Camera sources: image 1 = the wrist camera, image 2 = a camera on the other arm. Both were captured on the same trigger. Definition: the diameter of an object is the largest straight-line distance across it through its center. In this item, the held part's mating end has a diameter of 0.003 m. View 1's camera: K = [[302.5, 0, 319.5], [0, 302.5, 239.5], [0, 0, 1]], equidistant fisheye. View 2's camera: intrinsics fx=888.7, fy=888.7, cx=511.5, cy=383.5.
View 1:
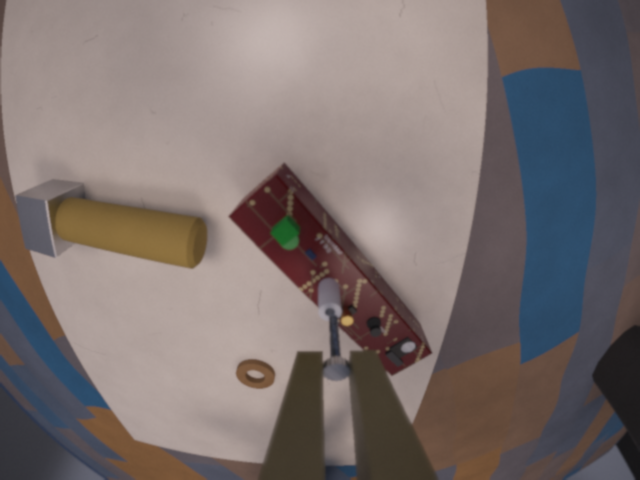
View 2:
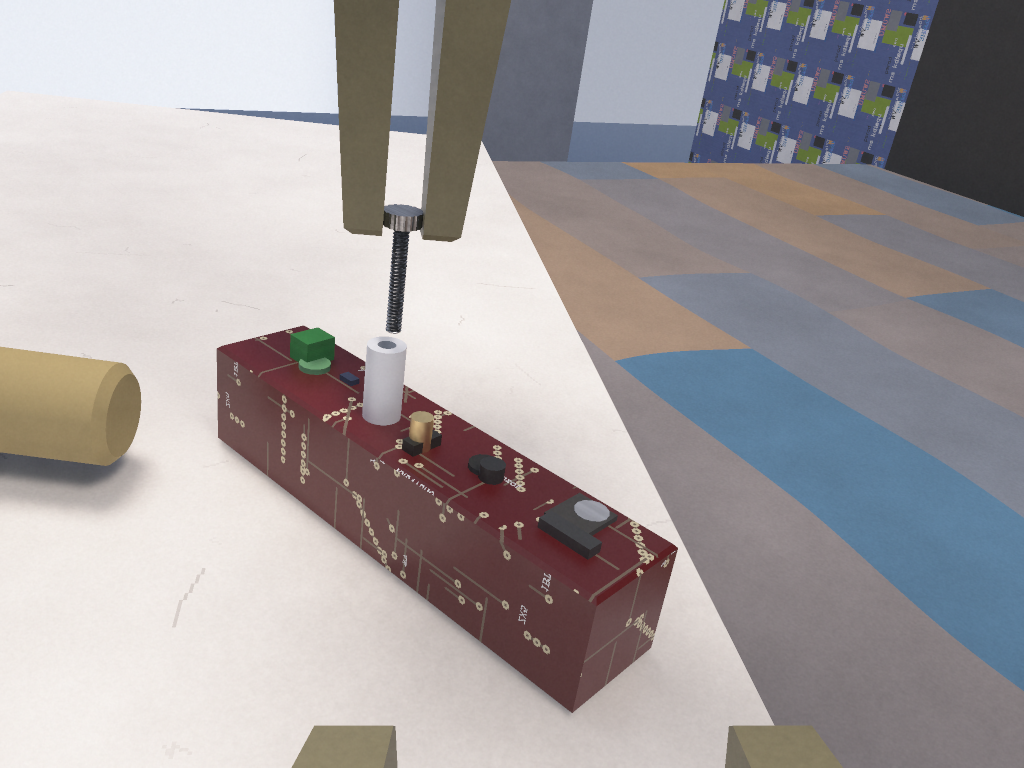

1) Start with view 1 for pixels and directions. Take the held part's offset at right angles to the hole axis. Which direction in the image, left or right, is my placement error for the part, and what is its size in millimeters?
Right, 1 mm
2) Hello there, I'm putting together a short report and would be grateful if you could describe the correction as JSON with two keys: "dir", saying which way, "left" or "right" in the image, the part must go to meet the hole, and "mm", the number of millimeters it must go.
{"dir": "left", "mm": 1}
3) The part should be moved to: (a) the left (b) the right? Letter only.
a
